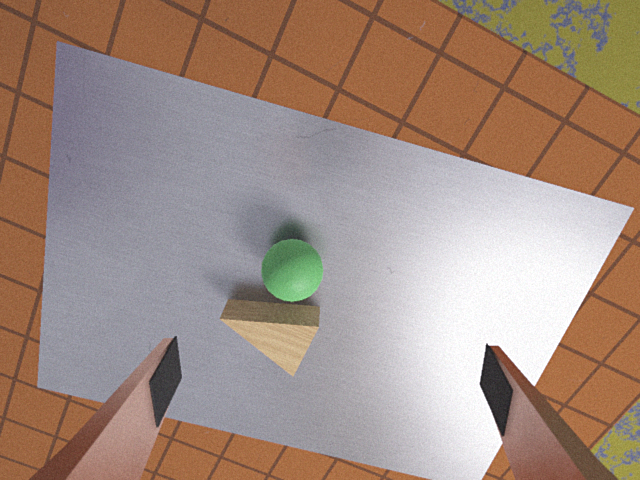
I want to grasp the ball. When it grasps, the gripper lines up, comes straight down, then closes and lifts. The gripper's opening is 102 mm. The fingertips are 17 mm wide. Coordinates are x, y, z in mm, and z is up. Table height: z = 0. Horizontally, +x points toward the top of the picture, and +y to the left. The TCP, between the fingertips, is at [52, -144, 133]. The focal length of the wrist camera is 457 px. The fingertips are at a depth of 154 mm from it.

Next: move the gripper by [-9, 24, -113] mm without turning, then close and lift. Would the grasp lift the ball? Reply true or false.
true

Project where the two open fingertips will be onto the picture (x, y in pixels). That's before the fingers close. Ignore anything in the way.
[201, 251] and [378, 254]

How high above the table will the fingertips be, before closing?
20 mm

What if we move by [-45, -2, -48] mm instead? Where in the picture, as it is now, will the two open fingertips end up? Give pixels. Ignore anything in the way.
[225, 373] and [442, 378]

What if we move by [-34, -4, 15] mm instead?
[187, 466] and [492, 475]

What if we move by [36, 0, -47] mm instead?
[206, 213] and [458, 217]

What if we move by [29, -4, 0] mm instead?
[180, 280] and [505, 286]

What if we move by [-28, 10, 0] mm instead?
[161, 421] and [444, 429]

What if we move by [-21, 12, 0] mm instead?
[152, 404] and [438, 411]

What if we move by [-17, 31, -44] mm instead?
[147, 328] and [376, 332]

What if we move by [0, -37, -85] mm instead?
[303, 257] and [504, 260]
